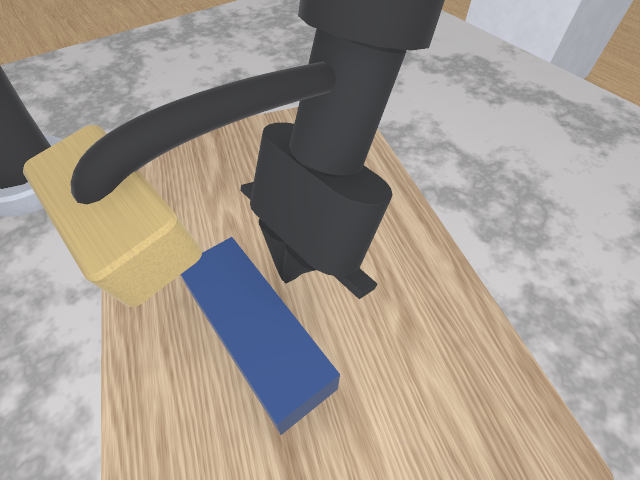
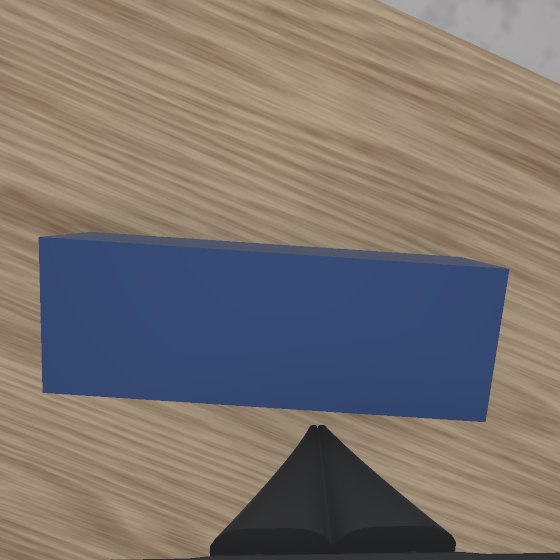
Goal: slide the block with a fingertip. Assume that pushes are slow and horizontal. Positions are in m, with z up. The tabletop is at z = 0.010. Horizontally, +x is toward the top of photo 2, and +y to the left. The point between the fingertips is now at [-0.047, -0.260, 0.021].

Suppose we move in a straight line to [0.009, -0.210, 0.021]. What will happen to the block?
It slides, and turns clockwise by about 20° (seen from above).

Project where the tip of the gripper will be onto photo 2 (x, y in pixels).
[162, 274]
